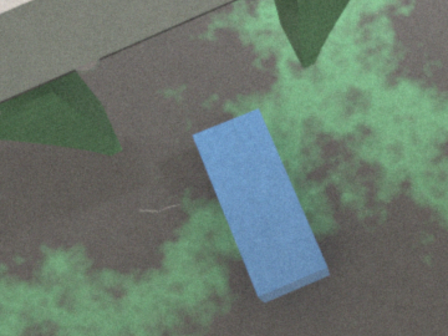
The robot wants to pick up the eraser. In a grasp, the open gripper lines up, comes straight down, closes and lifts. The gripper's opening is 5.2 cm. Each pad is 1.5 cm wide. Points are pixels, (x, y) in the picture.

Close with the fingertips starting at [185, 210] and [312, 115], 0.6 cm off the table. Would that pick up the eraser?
Yes.
